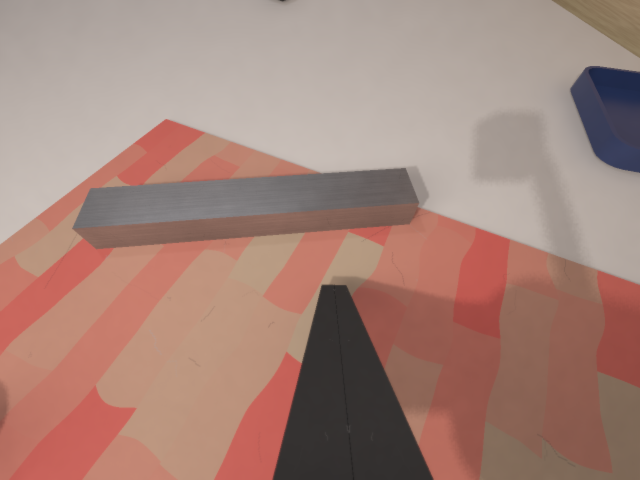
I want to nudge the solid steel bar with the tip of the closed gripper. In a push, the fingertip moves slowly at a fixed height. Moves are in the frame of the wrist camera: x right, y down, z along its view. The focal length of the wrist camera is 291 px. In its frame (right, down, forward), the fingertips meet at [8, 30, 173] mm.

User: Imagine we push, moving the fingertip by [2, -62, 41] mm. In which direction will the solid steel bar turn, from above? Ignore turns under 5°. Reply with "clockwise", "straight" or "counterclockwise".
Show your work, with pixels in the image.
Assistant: The push goes from [333, 290] to [333, 197].
In the image, it goes mostly up.
The center of mass is at [256, 207]. Projected to the push's height, it's at [258, 213].
The push's line passes right of the center of mass.
Pushing up, right of the center of mass, turns it counterclockwise.
Answer: counterclockwise
